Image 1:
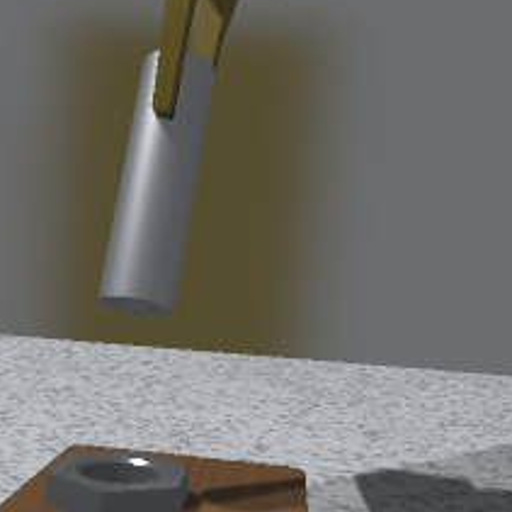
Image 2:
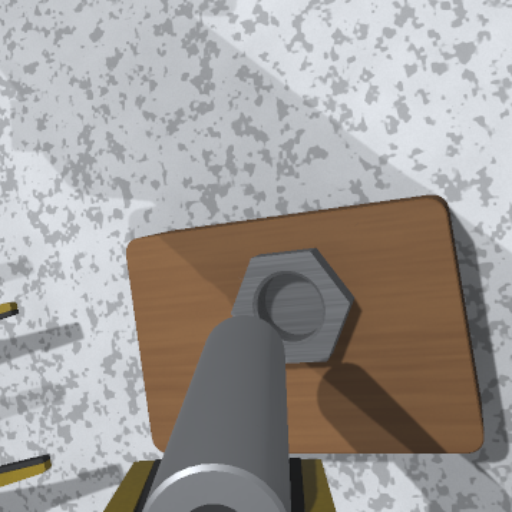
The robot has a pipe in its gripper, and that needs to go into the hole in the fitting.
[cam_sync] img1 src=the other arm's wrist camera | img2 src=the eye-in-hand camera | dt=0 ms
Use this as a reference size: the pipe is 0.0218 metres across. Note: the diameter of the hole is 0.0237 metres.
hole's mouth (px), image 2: (288, 308)
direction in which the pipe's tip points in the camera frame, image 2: [0.03, -0.03, 1.00]
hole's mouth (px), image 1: (119, 469)
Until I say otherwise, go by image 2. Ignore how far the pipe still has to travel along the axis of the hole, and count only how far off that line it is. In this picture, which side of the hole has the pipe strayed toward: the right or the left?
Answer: It has strayed toward the right.
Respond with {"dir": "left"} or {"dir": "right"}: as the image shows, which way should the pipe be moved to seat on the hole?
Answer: {"dir": "left"}
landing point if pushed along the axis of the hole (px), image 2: (292, 313)
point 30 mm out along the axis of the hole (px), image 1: (125, 366)
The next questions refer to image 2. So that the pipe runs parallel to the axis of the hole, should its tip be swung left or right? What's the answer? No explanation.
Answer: right
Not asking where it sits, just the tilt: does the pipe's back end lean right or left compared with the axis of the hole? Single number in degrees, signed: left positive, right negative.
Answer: -17
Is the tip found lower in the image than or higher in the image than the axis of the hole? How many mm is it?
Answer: lower, 2 mm
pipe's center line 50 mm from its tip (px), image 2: (228, 451)
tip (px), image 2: (244, 355)
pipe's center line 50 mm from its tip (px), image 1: (165, 143)
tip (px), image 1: (135, 306)
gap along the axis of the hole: 47 mm
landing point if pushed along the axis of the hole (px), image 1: (126, 468)
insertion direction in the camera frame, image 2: [0.32, -0.01, 0.95]
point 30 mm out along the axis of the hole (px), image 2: (259, 331)
